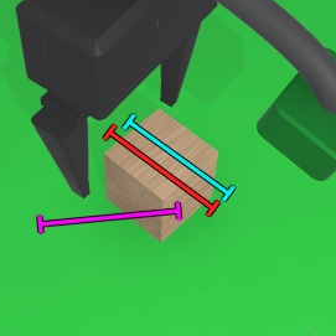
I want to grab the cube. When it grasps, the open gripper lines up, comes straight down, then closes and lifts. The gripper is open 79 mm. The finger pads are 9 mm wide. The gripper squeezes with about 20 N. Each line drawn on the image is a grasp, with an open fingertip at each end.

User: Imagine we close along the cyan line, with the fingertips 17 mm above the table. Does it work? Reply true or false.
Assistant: true
